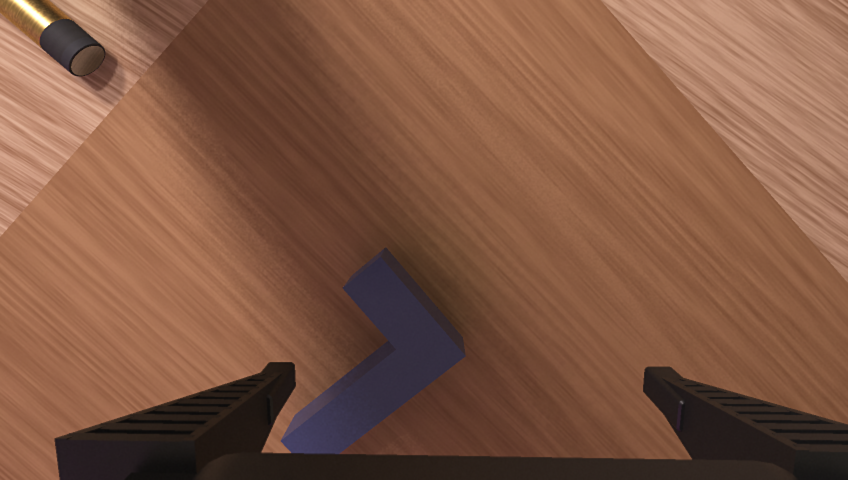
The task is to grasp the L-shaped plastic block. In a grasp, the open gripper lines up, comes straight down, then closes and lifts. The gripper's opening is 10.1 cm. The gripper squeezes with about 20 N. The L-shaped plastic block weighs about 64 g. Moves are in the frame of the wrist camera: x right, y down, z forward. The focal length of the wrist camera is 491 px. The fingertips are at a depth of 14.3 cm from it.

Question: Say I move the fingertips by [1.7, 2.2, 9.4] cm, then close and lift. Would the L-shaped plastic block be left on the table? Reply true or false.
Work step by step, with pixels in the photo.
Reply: Open fingertips: [380, 368] and [590, 370]
Their height above the table: 1.1 cm
Way in: a finger hits the L-shaped plastic block at [374, 371].
Answer: true
